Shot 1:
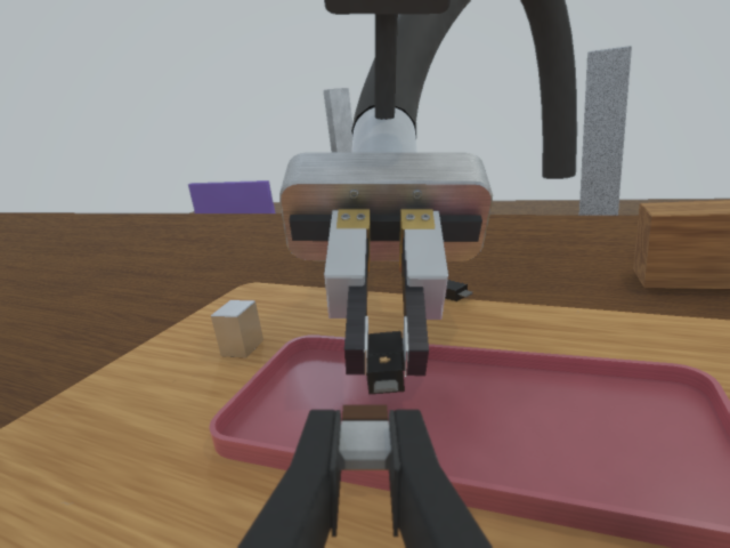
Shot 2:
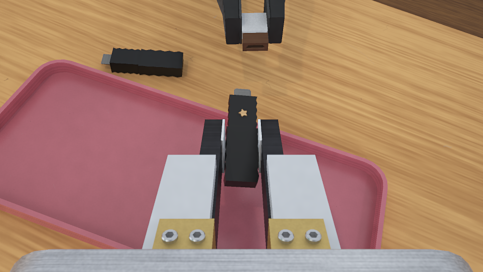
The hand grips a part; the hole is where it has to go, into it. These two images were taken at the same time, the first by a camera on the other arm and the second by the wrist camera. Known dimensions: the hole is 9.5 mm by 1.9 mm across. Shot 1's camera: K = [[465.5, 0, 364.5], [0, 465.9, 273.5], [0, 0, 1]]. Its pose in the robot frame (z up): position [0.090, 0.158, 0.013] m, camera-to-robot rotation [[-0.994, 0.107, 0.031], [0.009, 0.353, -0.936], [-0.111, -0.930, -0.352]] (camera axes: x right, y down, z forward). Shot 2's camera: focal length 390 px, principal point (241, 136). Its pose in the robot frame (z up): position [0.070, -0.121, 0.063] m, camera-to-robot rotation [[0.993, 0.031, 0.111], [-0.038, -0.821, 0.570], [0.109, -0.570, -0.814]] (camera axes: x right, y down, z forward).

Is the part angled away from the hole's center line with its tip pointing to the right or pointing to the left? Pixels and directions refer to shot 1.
left
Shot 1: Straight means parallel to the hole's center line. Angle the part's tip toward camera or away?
away
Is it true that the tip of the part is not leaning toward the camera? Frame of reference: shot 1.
No
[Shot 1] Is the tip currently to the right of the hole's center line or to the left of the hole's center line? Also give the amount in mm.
7.3 mm right
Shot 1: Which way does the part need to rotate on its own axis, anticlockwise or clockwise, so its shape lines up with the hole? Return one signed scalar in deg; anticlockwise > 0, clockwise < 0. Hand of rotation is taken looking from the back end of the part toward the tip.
+7
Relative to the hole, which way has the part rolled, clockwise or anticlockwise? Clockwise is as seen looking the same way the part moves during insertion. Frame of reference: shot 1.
clockwise
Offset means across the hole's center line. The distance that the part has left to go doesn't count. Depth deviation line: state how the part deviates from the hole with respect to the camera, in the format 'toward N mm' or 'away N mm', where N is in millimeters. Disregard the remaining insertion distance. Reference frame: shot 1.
away 6.0 mm
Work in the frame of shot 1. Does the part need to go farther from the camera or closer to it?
Closer to the camera, by 6.0 mm.
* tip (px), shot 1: (385, 390)
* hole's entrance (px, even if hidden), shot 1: (364, 413)
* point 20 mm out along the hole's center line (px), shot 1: (364, 381)
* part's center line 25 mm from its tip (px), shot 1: (385, 362)
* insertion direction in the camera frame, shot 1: [0.00, 0.28, -0.96]
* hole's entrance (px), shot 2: (255, 47)
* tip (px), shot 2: (242, 89)
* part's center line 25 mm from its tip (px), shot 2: (241, 132)
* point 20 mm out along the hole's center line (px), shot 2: (257, 76)
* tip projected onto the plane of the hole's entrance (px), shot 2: (241, 54)
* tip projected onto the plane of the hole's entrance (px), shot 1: (388, 428)
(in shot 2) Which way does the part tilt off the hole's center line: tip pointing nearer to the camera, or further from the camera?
nearer
